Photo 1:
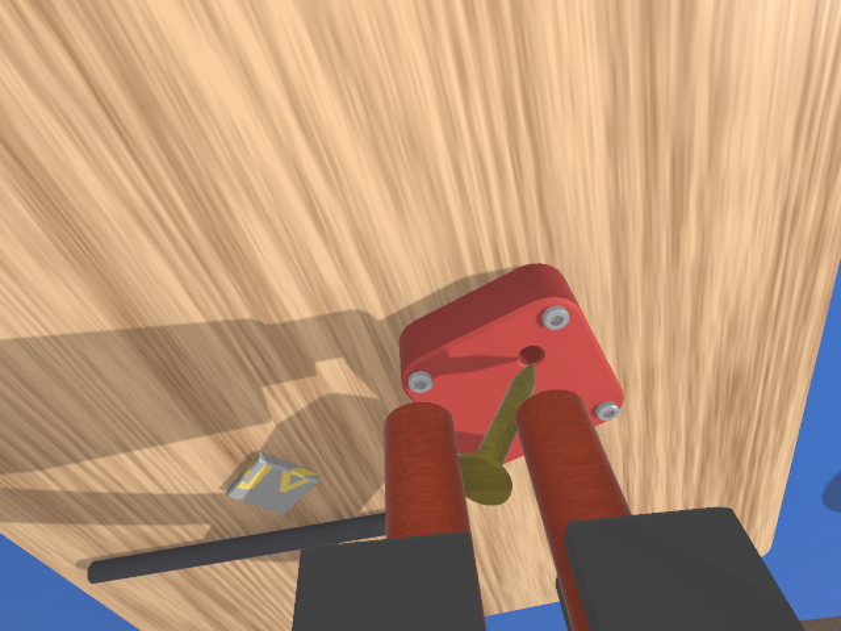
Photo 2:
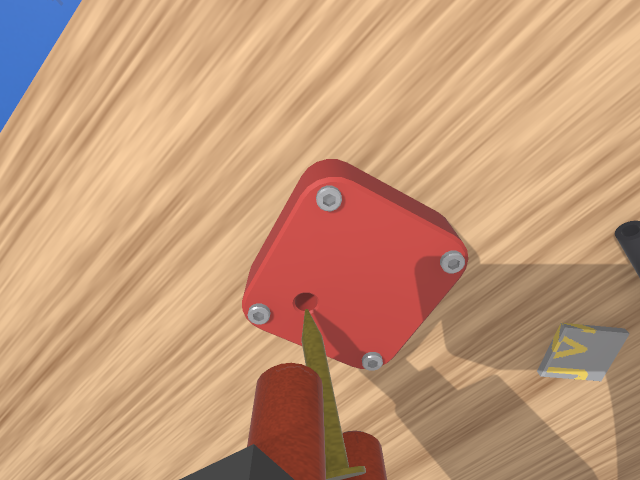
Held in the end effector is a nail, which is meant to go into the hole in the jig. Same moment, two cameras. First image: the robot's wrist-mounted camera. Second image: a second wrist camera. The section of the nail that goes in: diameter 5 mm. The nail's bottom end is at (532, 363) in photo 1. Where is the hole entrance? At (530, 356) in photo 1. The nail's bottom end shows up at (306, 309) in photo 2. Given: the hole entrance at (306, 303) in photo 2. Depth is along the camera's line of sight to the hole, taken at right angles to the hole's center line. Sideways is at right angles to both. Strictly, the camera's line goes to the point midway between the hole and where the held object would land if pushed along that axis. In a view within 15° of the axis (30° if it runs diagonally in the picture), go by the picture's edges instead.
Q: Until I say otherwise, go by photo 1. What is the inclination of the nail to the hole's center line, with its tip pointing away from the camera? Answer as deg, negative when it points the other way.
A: 16
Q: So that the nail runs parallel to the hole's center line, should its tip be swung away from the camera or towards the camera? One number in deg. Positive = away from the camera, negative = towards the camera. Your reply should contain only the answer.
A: -16
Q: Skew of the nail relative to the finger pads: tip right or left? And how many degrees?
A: right, 28 deg
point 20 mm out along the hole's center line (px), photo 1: (554, 424)
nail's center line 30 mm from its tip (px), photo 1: (490, 456)
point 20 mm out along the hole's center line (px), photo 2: (305, 362)
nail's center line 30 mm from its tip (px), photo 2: (331, 443)
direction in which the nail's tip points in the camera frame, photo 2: [-0.19, -0.80, 0.57]
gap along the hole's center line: 2.3 mm
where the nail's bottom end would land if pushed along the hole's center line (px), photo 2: (306, 303)
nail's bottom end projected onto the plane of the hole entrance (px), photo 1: (530, 356)
